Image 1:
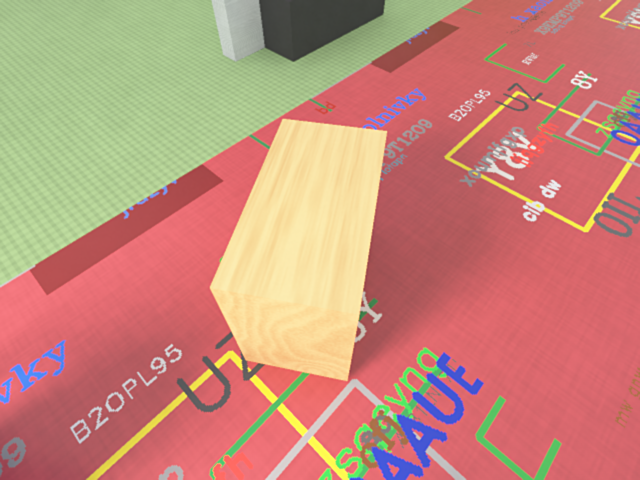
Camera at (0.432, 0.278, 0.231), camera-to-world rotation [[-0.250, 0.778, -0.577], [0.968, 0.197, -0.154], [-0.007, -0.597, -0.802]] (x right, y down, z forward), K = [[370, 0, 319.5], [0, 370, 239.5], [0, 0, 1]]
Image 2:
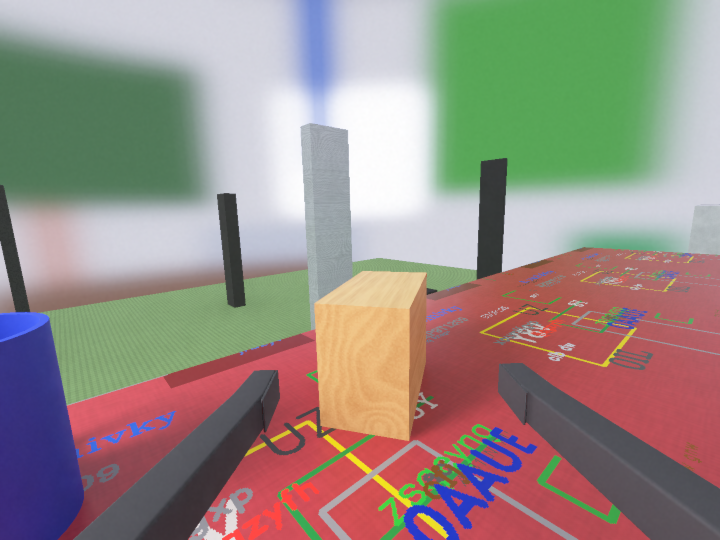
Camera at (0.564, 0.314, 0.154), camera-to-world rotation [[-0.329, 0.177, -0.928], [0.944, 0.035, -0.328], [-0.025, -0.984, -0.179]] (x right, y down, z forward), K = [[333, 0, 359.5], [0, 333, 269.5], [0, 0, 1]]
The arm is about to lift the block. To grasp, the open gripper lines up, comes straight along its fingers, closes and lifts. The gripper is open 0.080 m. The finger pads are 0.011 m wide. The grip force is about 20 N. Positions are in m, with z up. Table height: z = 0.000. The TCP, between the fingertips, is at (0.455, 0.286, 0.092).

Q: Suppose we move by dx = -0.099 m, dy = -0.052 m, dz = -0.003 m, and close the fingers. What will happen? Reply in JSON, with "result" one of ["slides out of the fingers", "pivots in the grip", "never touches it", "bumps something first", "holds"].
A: {"result": "bumps something first"}
